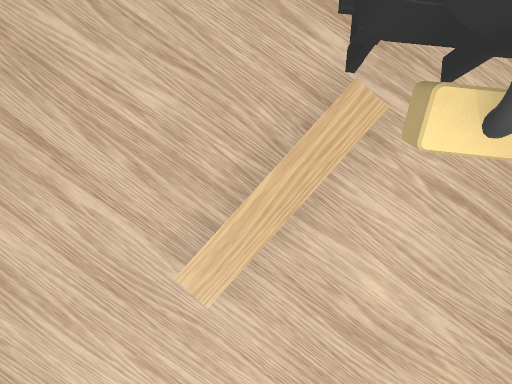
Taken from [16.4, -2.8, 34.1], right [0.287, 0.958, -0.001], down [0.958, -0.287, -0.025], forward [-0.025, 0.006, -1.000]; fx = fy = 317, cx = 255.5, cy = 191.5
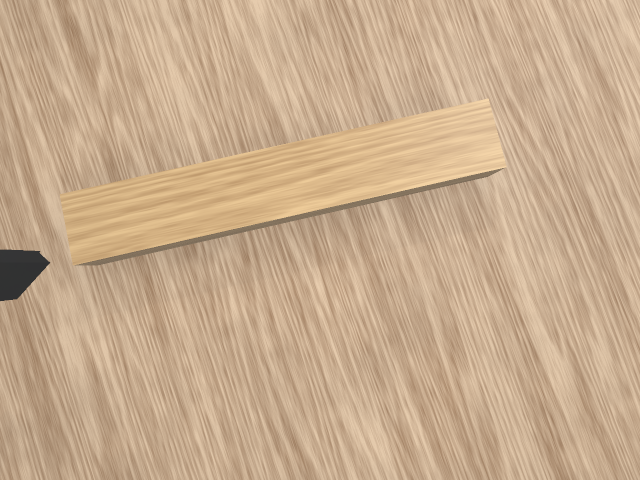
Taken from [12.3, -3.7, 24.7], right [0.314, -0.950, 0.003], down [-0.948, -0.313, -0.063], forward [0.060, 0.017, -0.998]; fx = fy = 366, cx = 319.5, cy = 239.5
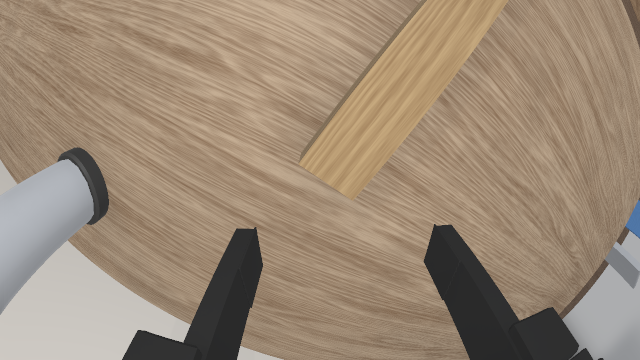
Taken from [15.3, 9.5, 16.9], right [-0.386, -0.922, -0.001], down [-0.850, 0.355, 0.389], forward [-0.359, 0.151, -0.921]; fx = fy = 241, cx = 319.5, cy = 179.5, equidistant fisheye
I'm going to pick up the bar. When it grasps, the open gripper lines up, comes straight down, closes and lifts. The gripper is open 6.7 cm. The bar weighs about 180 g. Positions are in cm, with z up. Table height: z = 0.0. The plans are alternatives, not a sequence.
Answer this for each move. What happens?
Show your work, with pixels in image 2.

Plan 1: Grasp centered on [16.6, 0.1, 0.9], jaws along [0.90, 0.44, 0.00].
Open fingertips: [279, 133] and [292, 233]
Their height above the table: 0.9 cm
Way in: clear.
The fingers overlap it by 1.6 cm from their tips.
Width at the pads: 4.5 cm
Once gripped, the pads press on it about 5° from head-on.
Weight: about 180 g
Center of mass: [285, 185], 0.0 cm horizontally from the middle of where it's gripped
The pads can hold that.
Answer: It's held firmly, and lifts cleanly.

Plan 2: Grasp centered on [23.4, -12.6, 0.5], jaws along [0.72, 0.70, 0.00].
Open fingertips: [473, 104] and [519, 192]
Their height above the table: 0.5 cm
Way in: clear.
The fingers overlap it by 2.1 cm from their tips.
They meet a corner or a slope.
That's too steep for friction to hold.
Answer: It slips out as the fingers close.

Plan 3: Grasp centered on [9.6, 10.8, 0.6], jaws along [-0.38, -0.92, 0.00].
Open fingertips: [60, 200] and [135, 266]
Their height above the table: 0.6 cm
Way in: clear.
The fingers overlap it by 1.9 cm from their tips.
They meet a corner or a slope.
That's too steep for friction to hold.
Answer: It slips out as the fingers close.

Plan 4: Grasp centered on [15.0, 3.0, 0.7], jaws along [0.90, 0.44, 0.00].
Open fingertips: [230, 143] and [242, 242]
Their height above the table: 0.7 cm
Way in: clear.
The fingers overlap it by 1.8 cm from their tips.
Width at the pads: 4.5 cm
Once gripped, the pads press on it head-on.
Weight: about 180 g
Center of mass: [285, 185], 3.4 cm horizontally from the middle of where it's gripped
The pads can hold that.
Answer: It's held firmly, and lifts cleanly.

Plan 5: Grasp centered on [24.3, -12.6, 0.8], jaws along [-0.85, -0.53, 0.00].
Open fingertips: [490, 85] and [516, 181]
Their height above the table: 0.8 cm
Way in: clear.
Between the pads: nothing. They close 0.4 cm to the side of it.
Answer: The fingers miss it, and close on air.
